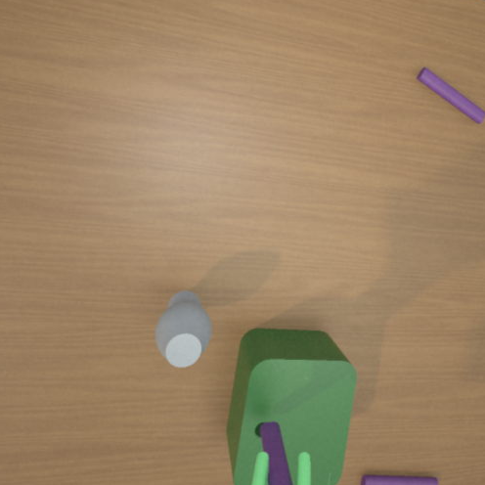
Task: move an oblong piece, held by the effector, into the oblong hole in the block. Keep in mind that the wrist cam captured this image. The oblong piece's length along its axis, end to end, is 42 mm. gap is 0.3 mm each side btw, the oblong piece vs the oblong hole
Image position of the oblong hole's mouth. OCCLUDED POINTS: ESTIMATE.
(265, 430)

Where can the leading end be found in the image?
(269, 428)

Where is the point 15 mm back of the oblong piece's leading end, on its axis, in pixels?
(274, 453)

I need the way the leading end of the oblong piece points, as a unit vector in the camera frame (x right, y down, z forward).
[-0.23, -0.02, 0.97]

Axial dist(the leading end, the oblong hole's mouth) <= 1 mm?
No

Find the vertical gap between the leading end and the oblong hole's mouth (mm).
8

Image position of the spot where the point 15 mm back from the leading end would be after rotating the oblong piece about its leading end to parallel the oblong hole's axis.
(277, 453)

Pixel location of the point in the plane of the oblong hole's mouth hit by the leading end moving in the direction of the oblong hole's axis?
(266, 416)

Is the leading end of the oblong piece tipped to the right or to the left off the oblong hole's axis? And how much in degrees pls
3.6° right

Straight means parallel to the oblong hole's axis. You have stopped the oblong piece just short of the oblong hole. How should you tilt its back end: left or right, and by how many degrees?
Right, 3.6°

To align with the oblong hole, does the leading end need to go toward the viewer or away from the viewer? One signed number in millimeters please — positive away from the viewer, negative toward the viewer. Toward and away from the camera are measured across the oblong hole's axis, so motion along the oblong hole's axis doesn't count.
5

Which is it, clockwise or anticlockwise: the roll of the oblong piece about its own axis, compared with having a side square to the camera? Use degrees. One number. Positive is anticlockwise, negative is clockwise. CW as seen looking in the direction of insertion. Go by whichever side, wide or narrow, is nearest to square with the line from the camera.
-12.0

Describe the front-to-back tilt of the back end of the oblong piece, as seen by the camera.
Leaning toward the camera

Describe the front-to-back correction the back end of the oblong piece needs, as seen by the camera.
Leaning away from the camera
